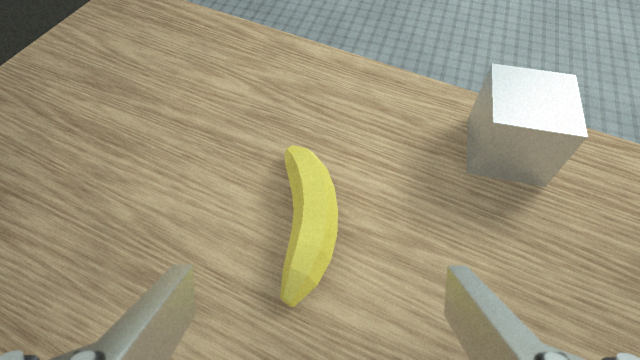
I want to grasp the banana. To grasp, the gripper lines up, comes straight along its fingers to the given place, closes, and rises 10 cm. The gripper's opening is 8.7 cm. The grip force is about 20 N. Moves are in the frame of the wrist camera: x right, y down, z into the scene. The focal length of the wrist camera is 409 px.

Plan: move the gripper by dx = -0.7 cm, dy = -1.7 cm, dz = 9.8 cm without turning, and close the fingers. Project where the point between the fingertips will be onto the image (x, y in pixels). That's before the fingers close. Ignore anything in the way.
(308, 215)

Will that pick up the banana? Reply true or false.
false

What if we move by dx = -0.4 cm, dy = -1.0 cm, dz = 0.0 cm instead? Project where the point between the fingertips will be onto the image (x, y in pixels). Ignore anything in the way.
(309, 261)

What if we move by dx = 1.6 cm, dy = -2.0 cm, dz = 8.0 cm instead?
(349, 213)

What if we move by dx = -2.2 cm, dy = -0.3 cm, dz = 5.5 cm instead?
(273, 253)
